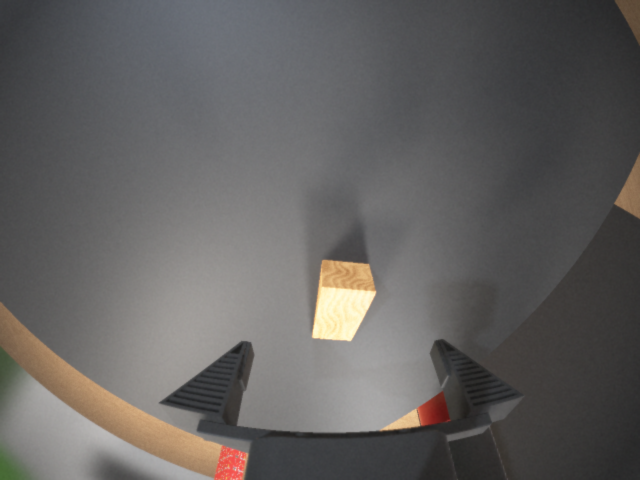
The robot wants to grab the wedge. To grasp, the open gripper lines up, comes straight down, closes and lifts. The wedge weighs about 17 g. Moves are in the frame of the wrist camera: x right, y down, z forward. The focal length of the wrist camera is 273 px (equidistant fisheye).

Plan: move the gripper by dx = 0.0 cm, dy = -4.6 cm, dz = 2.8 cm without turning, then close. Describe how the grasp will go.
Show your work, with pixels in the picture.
Open fingertips: (261, 252) and (417, 253)
Their height above the table: 0.8 cm
Way in: clear.
Between the pads: nothing. They close 0.4 cm to the side of it.
Answer: The fingers miss it, and close on air.

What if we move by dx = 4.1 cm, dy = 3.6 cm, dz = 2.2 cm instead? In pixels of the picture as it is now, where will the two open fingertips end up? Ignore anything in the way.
(334, 390) and (469, 377)

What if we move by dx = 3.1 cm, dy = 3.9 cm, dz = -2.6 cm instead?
(316, 447) and (493, 424)
